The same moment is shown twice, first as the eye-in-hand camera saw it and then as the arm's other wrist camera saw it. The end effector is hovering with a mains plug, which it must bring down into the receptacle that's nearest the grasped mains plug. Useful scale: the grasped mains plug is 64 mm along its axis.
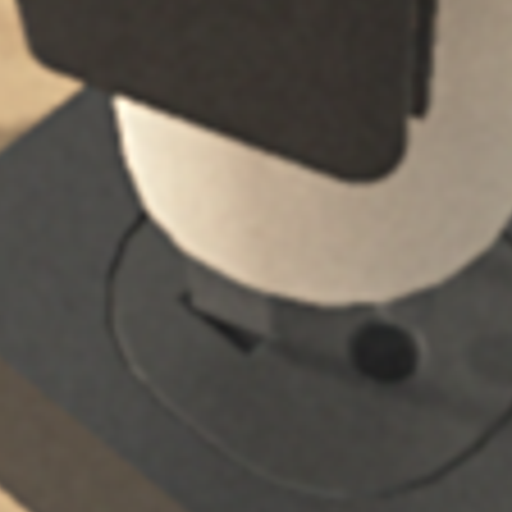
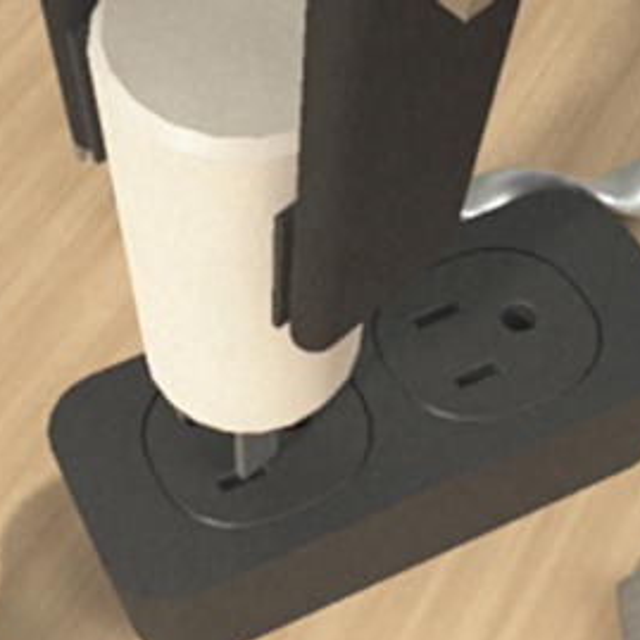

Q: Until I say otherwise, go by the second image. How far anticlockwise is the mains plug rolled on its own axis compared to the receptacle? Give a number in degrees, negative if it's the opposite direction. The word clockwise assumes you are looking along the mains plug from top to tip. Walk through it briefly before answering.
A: Across its tip, its midline runs from (210, 447) to (294, 379)
Matched to the receptacle, that would run from (201, 434) to (303, 391)
So it's rolled about 18° anticlockwise
Answer: +18
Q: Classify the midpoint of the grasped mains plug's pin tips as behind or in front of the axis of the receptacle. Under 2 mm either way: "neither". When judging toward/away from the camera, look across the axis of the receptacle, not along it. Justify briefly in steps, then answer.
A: The second image: tip at (253, 412), receptacle at (256, 429)
The first image: tip at (332, 272), receptacle at (329, 306)
Let g be the gap along the axis, d the offset away from the second image's camera, and s the offset to the right in the second image
s ≈ -0.2 mm
In the second image it looks 2.4 mm out along the axis: 0.57 g + 0.82 d = 2.4
In the first image it looks 0.0 mm across the axis (right is positive): 0.82 d + 0.57 s = 0.0
Solving: g = 4.0 mm, d = 0.1 mm
Answer: neither
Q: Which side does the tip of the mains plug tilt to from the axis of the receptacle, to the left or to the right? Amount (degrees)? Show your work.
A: Tip at (253, 412)
50 mm back along its center line: (250, 151)
If it were straight, that would be at (213, 113)
The difference has a component of 31.3 px to the right
At about 10.25 px/mm, that's 31.3 / 10.25 = 3.1 mm
Its top leans asin(3.1 / 50) = 4° that way, so its tip points to the left
Answer: 4 degrees left
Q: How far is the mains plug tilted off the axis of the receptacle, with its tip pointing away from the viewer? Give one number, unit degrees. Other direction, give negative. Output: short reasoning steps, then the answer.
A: Tip at (253, 412)
50 mm back along its center line: (250, 151)
If it were straight, that would be at (213, 113)
The difference has a component of 39.3 px toward the viewer
At about 7.24 px/mm, that's 39.3 / 7.24 = 5.4 mm
Its top leans asin(5.4 / 50) = 6° that way, so its tip points away from the viewer
Answer: +6
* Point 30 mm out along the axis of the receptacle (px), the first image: (356, 26)
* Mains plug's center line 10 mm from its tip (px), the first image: (331, 200)
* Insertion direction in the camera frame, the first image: [-0.06, 0.42, 0.91]
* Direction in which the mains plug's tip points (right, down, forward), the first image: [0.00, 0.32, 0.95]
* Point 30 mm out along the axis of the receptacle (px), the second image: (237, 286)
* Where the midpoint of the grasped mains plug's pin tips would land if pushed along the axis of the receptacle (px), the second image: (255, 428)
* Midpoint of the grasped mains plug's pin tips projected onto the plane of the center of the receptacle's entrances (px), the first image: (329, 303)
